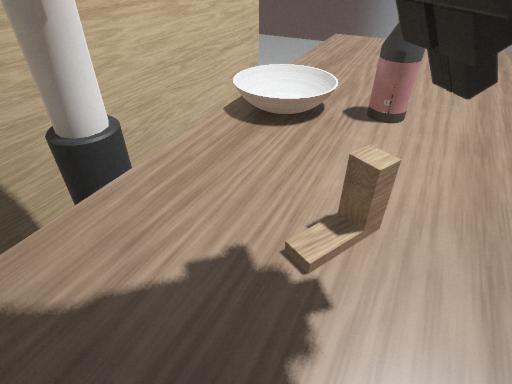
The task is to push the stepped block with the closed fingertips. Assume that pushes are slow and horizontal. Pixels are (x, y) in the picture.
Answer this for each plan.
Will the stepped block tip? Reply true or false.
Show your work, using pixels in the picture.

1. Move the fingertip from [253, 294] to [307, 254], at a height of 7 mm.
Center of mass: [354, 206]
The push is 7 mm up, and the edge of the base is 25 mm past the center of mass.
Tipping takes table friction over about 3.6, and most tables have less.
Answer: false
